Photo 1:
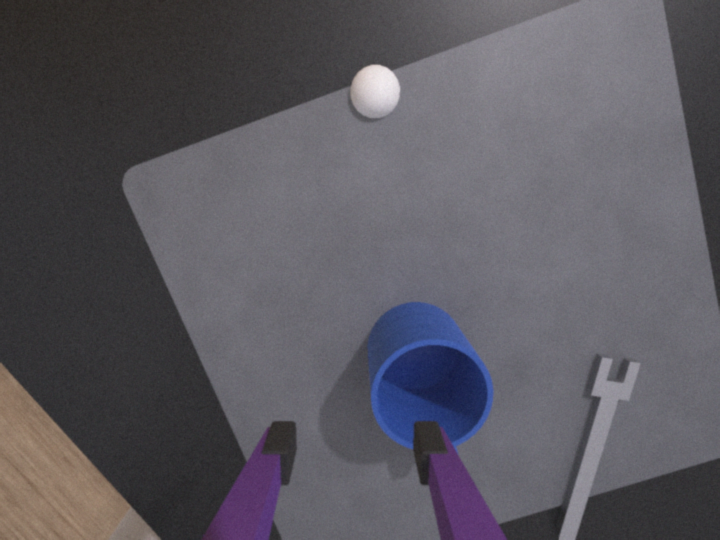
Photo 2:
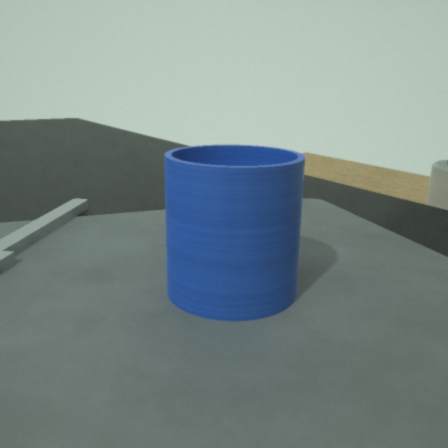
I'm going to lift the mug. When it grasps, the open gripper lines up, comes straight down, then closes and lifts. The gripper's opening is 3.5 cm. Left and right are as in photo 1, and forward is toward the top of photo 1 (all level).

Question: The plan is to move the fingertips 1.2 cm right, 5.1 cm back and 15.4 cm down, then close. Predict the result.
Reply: It's held firmly, and lifts cleanly.

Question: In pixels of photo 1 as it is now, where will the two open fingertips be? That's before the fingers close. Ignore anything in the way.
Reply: (347, 370) and (399, 370)
